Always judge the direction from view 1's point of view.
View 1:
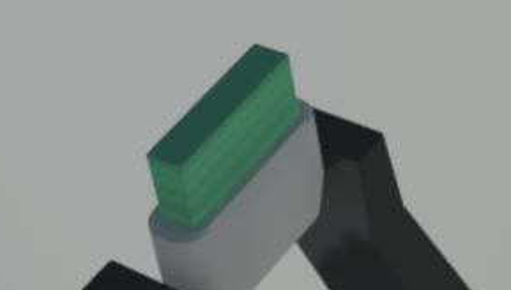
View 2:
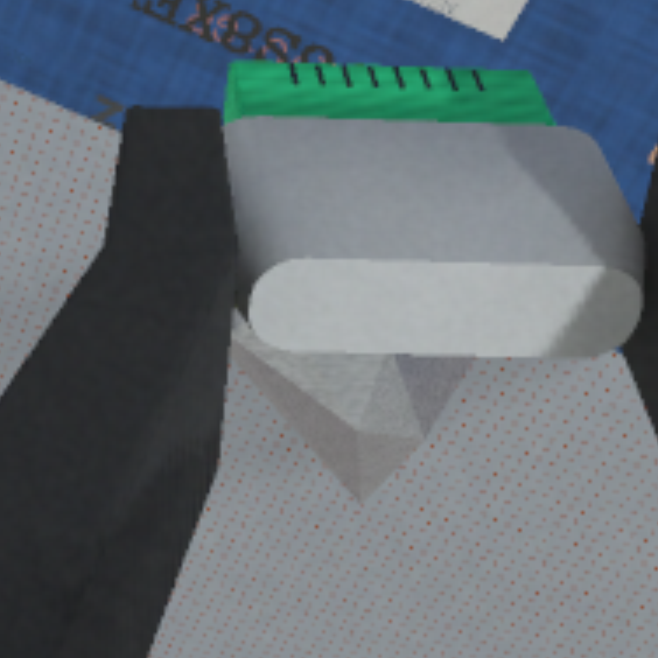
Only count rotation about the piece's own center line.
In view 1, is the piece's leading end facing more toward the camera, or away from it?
Toward

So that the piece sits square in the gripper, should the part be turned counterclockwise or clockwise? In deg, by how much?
2° clockwise
